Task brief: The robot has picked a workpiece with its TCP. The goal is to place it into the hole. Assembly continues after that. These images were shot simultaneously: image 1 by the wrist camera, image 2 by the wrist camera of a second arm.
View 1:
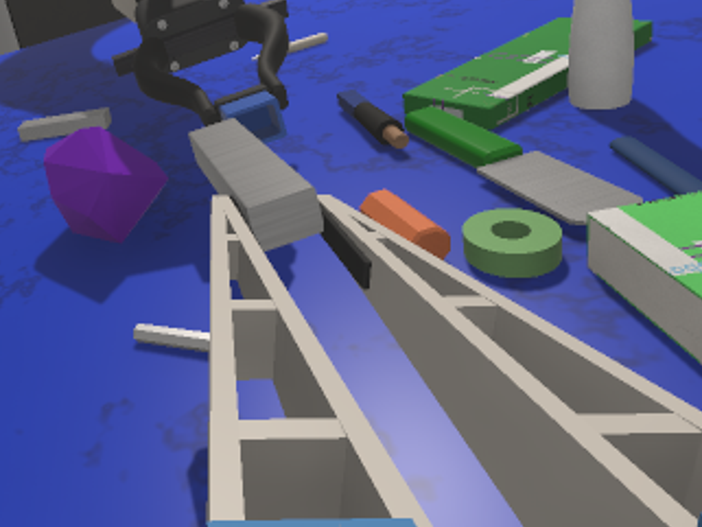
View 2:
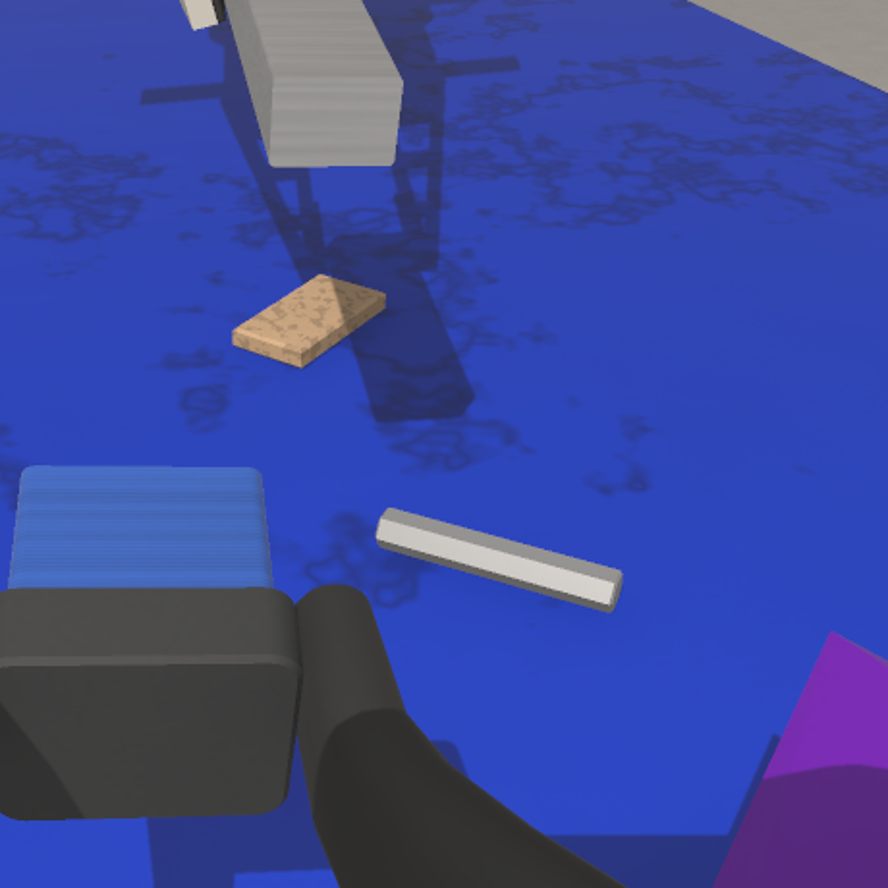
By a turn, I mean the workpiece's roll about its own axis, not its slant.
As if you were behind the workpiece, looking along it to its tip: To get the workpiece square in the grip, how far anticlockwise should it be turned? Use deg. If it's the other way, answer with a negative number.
-17
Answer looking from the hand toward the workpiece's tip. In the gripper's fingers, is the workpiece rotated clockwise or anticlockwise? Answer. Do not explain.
Anticlockwise
